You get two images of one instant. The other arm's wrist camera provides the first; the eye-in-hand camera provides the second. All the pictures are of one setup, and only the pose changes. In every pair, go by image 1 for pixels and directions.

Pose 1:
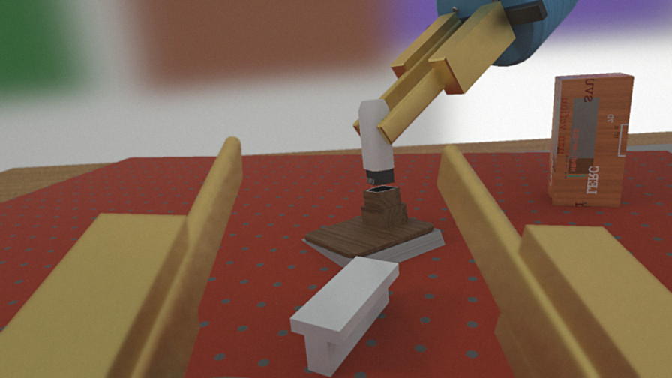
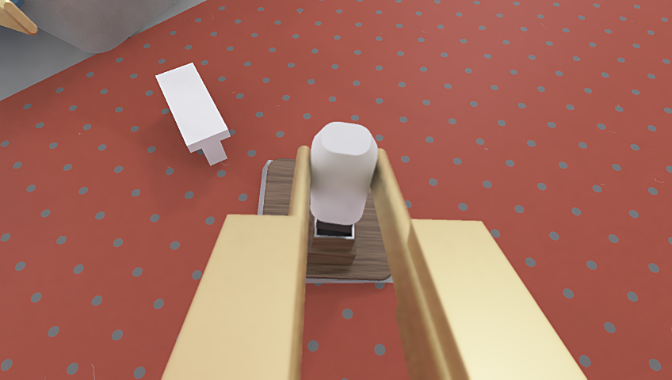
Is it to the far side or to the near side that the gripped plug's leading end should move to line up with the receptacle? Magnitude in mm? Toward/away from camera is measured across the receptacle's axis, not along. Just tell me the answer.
0 mm
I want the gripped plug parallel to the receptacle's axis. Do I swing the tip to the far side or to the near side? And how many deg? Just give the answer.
Near side, 3°
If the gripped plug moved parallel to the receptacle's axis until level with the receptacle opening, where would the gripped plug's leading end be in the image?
[380, 189]
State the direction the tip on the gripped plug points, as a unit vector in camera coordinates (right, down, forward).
[0.11, 0.97, 0.24]

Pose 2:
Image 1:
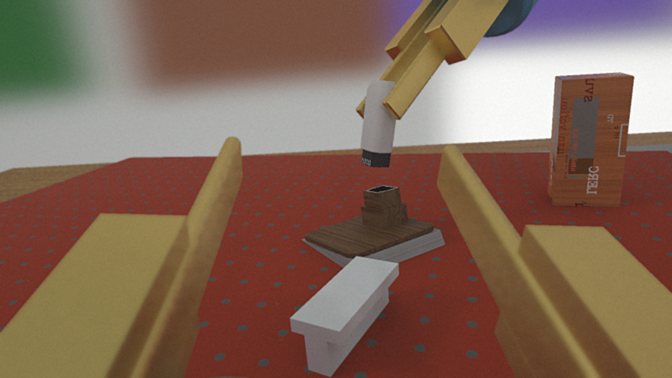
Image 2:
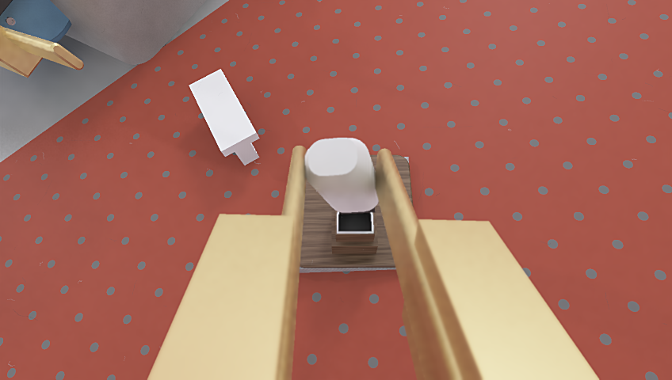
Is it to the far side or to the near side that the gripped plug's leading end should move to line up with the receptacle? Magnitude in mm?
Far side, 1 mm
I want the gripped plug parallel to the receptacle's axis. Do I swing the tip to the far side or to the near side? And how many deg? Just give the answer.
Near side, 2°
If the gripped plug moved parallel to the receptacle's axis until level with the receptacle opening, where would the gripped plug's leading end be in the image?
[377, 189]
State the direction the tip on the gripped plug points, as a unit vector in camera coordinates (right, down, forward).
[-0.10, 0.96, 0.24]

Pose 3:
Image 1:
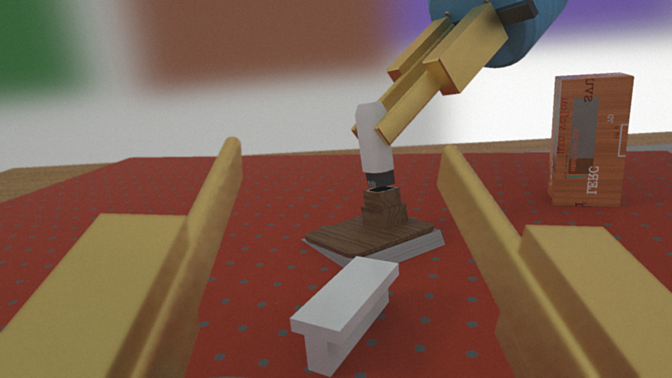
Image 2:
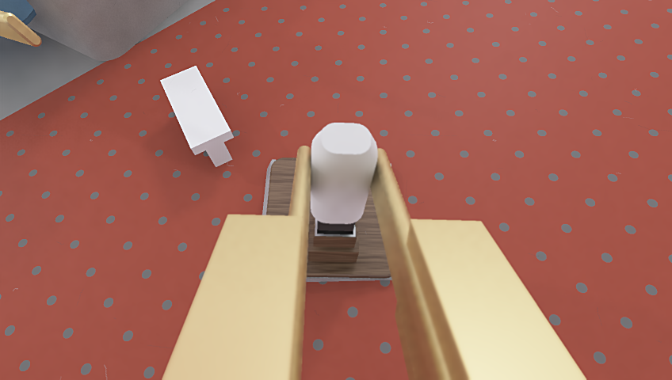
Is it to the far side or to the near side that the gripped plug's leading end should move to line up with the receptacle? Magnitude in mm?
0 mm
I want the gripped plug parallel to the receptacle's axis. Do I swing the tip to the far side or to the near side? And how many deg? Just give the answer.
0°
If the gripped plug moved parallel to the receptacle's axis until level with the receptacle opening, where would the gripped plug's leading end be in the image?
[380, 189]
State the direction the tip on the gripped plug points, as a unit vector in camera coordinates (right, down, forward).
[0.15, 0.97, 0.19]

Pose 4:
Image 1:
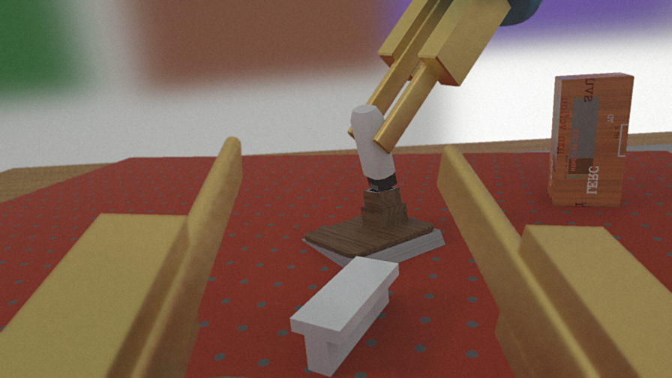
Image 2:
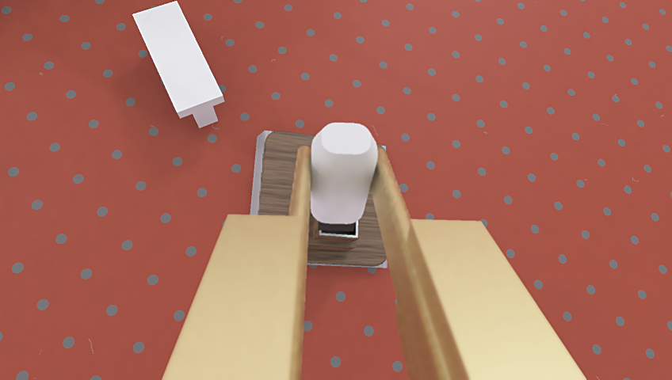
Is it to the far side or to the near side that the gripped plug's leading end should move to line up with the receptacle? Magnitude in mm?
Far side, 2 mm
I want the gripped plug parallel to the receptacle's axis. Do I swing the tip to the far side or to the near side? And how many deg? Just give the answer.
Near side, 17°
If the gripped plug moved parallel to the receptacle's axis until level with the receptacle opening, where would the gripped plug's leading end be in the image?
[382, 189]
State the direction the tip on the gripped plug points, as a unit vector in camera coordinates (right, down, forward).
[0.25, 0.85, 0.46]
